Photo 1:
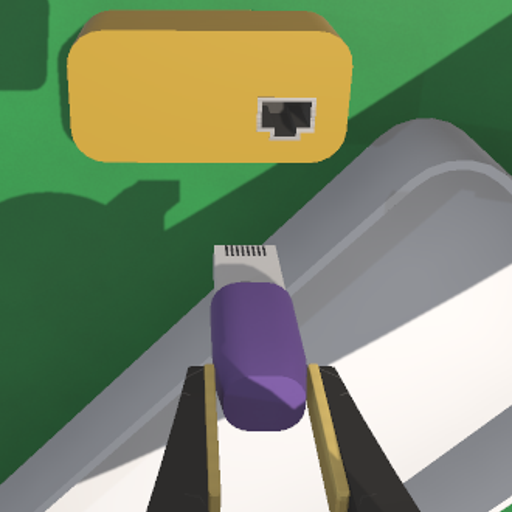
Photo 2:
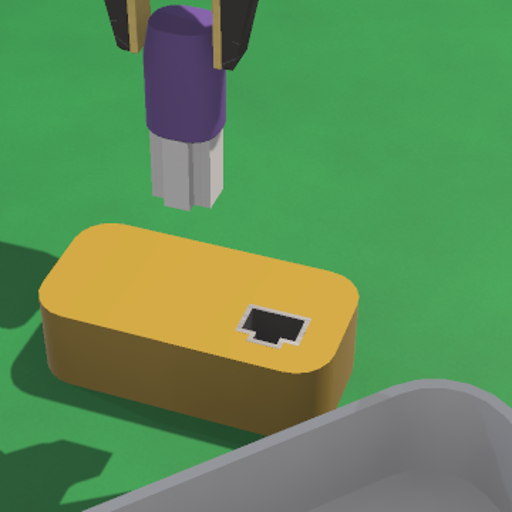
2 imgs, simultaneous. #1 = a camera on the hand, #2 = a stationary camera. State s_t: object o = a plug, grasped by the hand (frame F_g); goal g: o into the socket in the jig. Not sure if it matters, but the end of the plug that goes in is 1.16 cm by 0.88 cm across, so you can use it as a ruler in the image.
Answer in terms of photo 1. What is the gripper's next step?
Move the plug 16 mm right and 9 mm toward the camera. Then push it straight in.
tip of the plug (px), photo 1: [243, 259]
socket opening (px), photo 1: [286, 114]
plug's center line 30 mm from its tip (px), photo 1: [260, 374]
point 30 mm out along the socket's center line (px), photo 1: [307, 172]
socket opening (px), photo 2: [273, 324]
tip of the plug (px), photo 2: [187, 193]
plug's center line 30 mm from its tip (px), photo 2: [184, 49]
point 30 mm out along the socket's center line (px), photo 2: [276, 211]
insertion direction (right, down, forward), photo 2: [0.01, 0.73, 0.68]
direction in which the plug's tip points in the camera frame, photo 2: [0.00, 0.74, 0.67]
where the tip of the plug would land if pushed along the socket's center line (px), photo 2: [193, 350]
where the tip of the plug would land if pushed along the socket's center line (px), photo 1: [230, 163]

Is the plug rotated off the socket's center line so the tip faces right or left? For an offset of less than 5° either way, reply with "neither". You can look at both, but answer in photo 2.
neither
